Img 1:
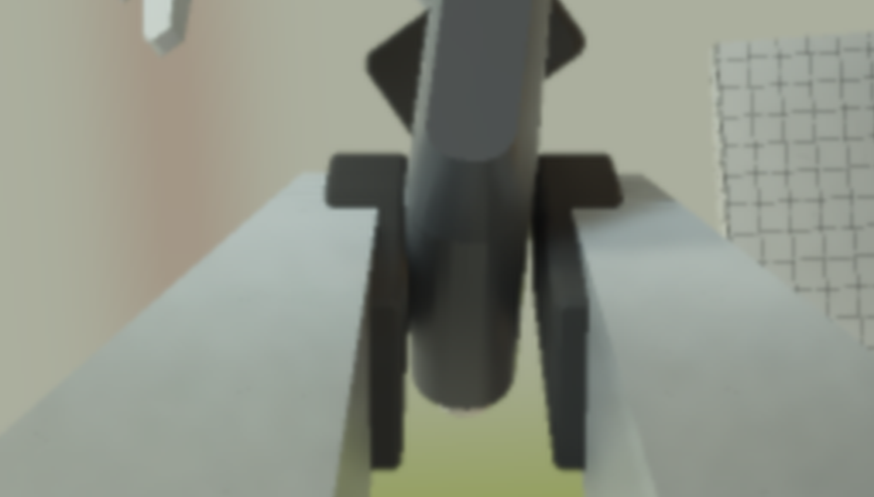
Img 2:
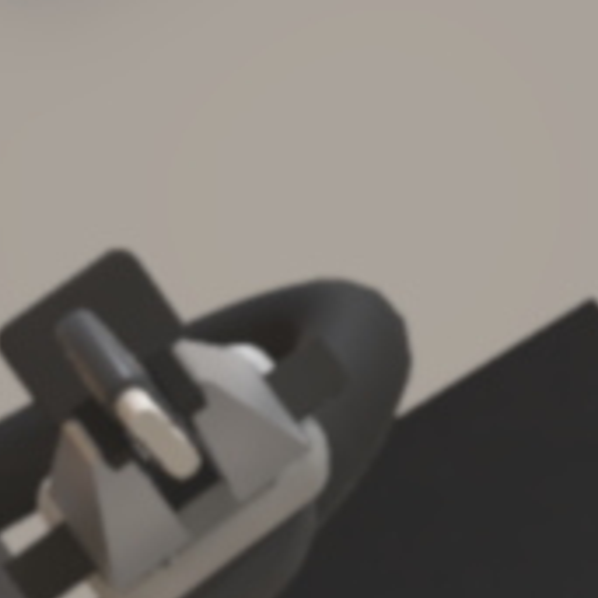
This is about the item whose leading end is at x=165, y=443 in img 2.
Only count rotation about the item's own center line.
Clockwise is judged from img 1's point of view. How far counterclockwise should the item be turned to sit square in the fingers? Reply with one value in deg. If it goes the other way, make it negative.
+6
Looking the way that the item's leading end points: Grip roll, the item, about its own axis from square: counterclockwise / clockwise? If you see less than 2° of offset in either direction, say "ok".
Clockwise
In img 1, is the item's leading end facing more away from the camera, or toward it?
Away
